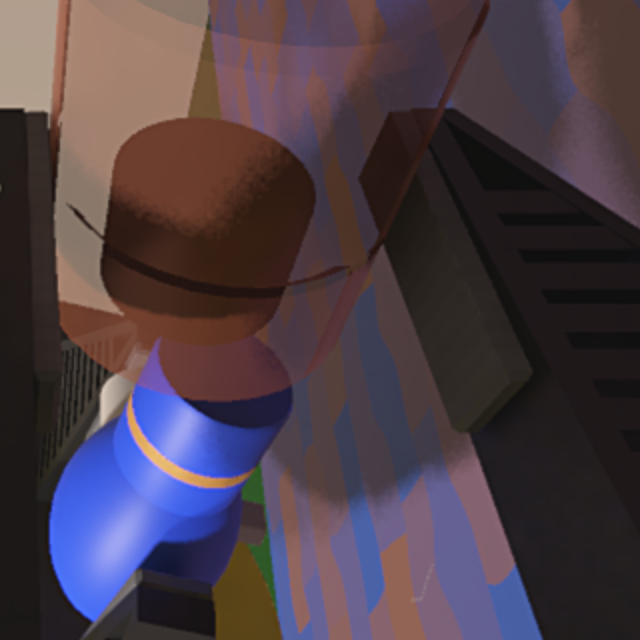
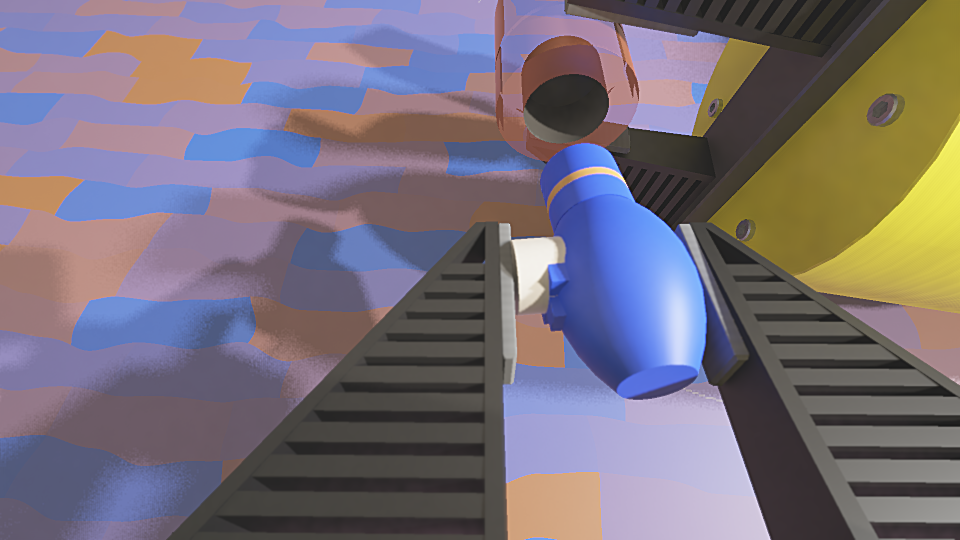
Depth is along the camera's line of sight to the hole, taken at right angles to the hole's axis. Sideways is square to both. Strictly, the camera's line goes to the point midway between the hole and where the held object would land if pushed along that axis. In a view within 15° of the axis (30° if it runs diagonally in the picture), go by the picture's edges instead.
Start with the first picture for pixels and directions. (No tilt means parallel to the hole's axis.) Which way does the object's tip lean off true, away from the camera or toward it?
Away
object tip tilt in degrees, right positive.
8
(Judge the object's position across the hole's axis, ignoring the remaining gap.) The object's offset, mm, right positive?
5.7 mm
